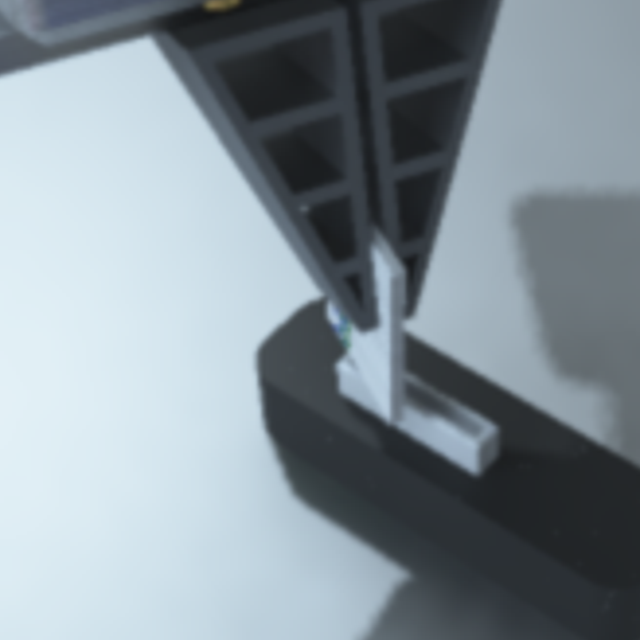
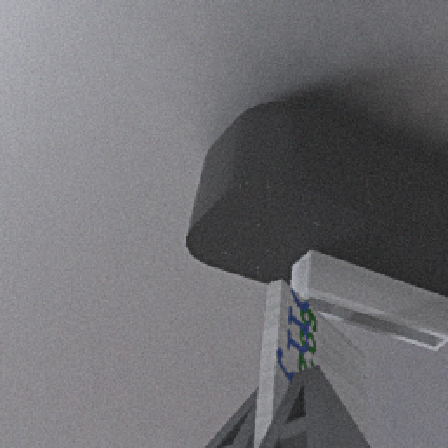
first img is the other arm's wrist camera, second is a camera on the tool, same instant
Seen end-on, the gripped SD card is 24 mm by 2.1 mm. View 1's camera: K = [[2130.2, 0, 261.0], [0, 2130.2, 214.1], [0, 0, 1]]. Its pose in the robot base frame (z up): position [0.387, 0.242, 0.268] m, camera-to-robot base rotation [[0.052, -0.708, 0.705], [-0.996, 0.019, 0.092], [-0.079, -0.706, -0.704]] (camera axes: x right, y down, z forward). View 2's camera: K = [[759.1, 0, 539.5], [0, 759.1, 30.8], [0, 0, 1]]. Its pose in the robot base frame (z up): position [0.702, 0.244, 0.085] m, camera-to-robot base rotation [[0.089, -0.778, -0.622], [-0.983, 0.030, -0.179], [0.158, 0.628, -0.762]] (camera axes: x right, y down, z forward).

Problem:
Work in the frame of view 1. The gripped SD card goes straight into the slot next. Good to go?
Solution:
No. Tilt the gripped SD card's tail end 2° left, pivoting on its leading end. Roll it 27° counterclockwise, as seen from its tail end. Shift the gripped SD card 7.6 mm right and 4.5 mm to the near side. Then push it straight in.
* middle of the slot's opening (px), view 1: [416, 393]
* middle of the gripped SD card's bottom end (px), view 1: [364, 368]
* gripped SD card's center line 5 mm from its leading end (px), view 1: [364, 345]
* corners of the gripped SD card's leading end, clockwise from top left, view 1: [328, 317], [340, 313], [403, 421], [390, 426]
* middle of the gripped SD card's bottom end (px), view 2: [320, 320]
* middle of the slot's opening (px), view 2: [376, 323]
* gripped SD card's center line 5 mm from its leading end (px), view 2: [319, 353]
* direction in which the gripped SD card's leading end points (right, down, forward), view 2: [-0.20, -0.61, 0.76]
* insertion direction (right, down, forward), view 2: [-0.16, -0.63, 0.76]
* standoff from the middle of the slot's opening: 1.2 mm
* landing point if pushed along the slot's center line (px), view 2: [320, 313]
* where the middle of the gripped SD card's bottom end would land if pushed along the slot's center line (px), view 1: [365, 373]
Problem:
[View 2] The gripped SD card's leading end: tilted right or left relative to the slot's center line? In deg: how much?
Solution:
left, 2°
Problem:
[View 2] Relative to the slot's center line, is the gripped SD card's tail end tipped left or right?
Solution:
right
